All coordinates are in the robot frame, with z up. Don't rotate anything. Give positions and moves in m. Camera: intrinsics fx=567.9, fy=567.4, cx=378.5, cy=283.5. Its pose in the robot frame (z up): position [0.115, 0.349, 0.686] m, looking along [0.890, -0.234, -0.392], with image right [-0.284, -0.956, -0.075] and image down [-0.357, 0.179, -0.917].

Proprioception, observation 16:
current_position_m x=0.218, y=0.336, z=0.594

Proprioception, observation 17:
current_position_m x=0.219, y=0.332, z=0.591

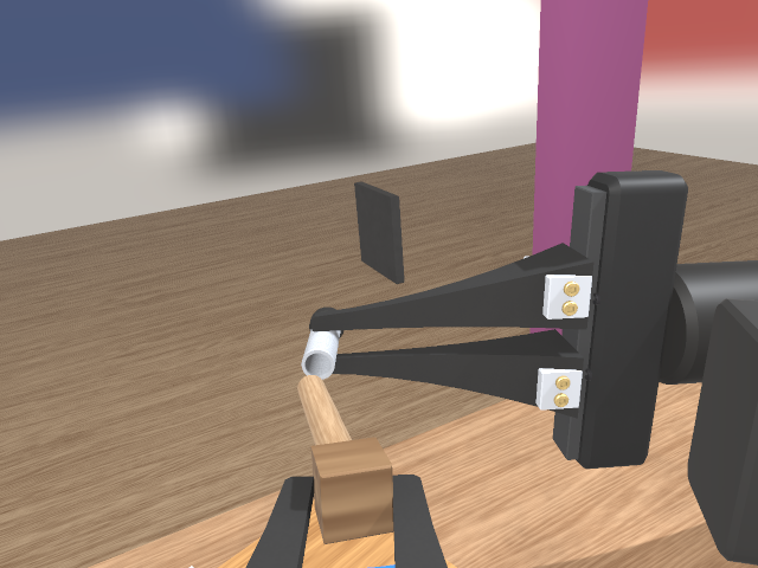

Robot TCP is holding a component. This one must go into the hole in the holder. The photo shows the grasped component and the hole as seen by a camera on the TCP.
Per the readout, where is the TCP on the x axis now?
0.219
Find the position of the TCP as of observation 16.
x=0.218, y=0.336, z=0.594
